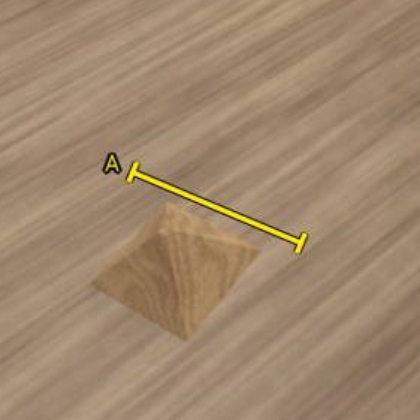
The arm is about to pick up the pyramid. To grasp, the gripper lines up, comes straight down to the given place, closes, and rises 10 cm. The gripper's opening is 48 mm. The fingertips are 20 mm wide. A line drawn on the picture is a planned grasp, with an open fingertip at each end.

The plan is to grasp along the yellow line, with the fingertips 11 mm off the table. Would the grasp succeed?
No
